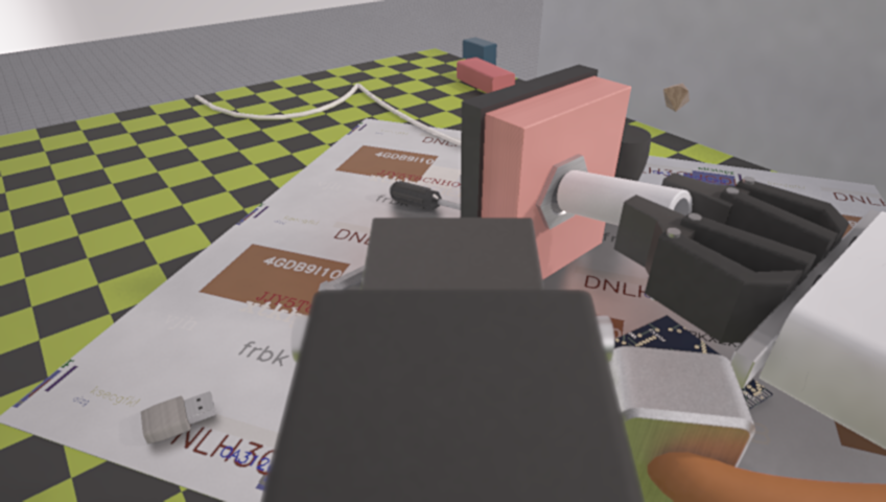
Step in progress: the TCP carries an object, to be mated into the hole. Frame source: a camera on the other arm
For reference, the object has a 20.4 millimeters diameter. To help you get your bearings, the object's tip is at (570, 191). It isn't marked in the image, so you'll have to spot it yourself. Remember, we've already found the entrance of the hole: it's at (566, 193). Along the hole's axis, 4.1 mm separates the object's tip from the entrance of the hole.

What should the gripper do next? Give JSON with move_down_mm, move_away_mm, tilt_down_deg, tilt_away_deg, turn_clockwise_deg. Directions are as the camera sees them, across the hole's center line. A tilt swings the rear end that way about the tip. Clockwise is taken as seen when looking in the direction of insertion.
{"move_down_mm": 1.7, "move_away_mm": 4.0, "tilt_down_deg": 9, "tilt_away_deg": 6, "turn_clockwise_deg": 0}
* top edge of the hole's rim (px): (576, 172)
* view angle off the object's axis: 54 degrees
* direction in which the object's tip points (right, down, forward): [-0.66, -0.26, 0.71]
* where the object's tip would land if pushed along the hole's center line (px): (564, 188)
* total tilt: 11 degrees
